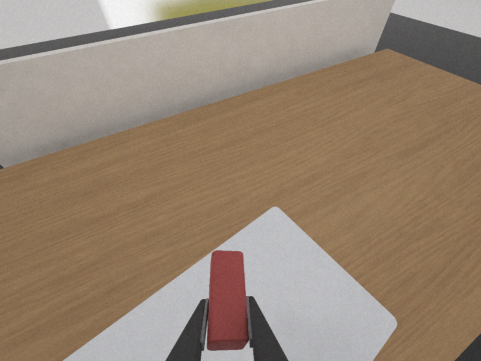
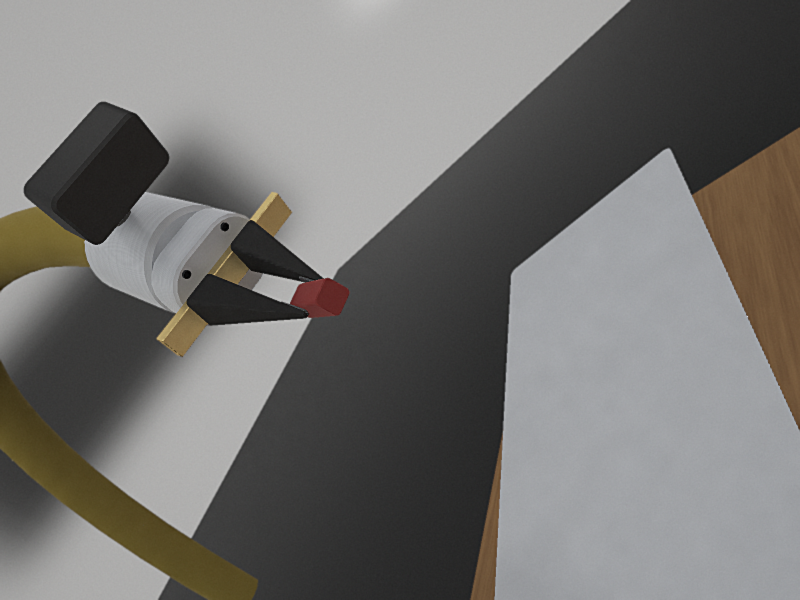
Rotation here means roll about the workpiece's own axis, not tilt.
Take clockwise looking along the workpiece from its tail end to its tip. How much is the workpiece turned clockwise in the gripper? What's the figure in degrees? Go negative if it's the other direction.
10.2
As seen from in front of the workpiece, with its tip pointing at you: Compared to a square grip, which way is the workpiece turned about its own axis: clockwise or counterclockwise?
counterclockwise
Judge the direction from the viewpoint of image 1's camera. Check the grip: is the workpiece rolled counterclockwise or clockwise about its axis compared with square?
clockwise
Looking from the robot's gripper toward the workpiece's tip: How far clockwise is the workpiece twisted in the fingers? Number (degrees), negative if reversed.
10.2
